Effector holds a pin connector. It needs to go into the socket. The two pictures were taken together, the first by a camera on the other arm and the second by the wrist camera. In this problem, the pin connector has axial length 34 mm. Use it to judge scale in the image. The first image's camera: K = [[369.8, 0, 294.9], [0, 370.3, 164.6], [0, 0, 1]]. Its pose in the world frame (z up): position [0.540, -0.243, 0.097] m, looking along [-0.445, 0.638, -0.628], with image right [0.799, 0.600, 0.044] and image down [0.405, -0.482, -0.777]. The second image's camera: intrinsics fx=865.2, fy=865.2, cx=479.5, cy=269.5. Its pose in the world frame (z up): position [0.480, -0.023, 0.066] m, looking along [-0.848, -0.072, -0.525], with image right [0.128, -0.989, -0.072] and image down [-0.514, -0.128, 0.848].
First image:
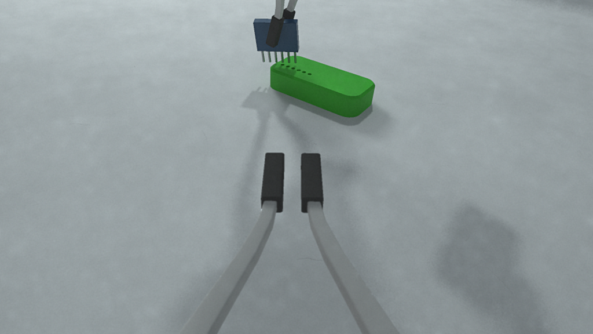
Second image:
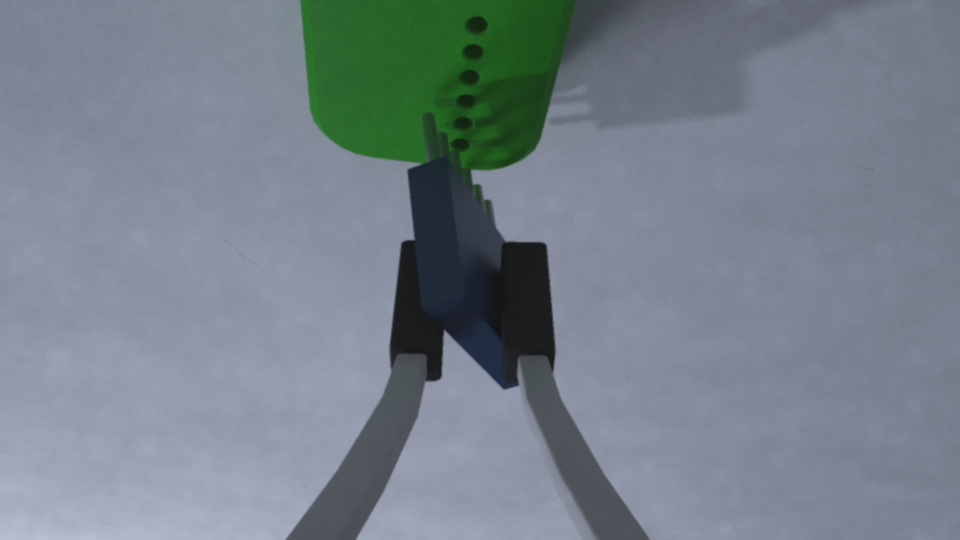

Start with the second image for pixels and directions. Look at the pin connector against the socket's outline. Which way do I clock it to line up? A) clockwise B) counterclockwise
A
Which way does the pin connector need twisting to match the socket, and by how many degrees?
Clockwise, 27°
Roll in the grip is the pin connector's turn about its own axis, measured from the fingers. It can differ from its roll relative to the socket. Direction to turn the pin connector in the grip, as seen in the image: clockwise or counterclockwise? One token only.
clockwise
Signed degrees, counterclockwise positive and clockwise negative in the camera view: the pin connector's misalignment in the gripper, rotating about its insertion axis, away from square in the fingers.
22°
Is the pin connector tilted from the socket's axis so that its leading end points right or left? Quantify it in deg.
Left, 11 degrees
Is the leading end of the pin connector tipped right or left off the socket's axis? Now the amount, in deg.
Left, 11 degrees
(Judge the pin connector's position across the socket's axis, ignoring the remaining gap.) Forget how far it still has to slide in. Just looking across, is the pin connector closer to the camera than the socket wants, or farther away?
farther away
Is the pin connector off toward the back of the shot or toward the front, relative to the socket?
Toward the back
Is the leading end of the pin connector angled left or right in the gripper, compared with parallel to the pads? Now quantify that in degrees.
Left, 8 degrees
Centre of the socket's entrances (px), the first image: [295, 69]
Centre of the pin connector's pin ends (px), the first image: [279, 62]
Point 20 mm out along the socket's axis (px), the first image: [297, 43]
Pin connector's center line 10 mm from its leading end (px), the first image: [278, 50]
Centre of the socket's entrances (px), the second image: [468, 90]
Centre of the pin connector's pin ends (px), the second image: [459, 163]
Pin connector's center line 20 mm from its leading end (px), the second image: [474, 266]
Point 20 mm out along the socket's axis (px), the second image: [457, 199]
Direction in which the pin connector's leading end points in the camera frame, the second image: [-0.12, -0.85, 0.52]
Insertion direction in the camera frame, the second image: [0.07, -0.85, 0.53]
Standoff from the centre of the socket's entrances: 1 mm
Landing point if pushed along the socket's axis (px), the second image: [460, 157]
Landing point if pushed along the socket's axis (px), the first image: [279, 63]
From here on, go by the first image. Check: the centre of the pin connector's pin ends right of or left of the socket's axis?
Left
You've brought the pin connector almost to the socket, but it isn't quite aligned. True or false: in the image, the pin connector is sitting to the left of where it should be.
True
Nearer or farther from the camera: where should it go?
nearer
